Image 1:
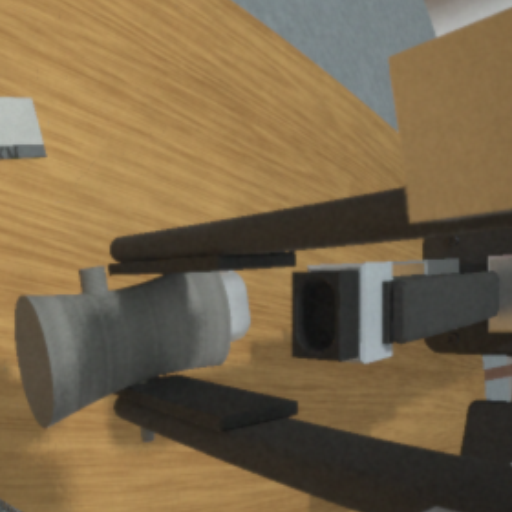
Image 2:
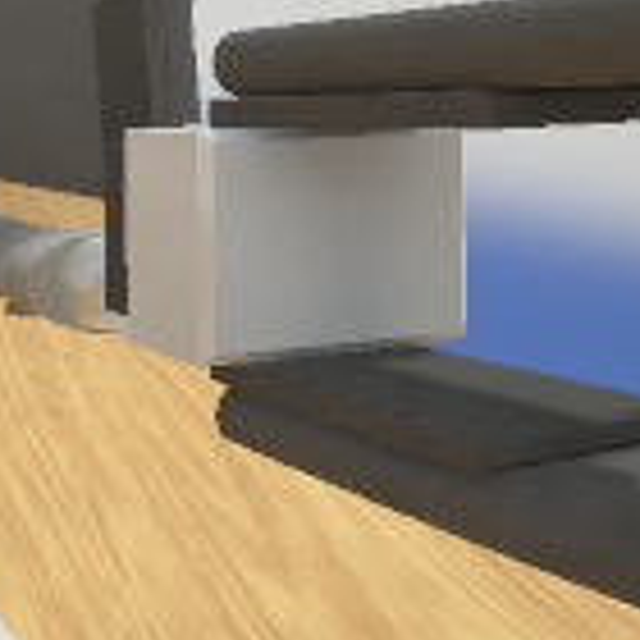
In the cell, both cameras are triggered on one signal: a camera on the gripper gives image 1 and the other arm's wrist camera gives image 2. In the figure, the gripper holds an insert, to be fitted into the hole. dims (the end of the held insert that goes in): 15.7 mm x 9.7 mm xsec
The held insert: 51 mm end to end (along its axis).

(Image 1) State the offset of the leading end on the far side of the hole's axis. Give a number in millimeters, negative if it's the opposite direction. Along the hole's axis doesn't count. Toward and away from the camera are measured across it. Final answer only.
8
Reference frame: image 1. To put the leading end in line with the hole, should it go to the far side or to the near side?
Near side
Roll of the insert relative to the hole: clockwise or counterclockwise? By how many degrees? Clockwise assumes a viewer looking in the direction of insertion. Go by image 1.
Counterclockwise, 2 degrees
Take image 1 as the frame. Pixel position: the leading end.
(232, 304)
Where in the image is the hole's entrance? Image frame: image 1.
(315, 315)
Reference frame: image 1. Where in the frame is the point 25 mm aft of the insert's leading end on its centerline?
(147, 330)
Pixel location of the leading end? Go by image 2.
(160, 288)
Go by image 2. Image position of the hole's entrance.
(210, 221)
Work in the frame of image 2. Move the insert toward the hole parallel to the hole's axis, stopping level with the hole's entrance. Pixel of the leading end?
(247, 310)
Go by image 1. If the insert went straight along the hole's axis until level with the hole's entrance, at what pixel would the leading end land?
(287, 299)
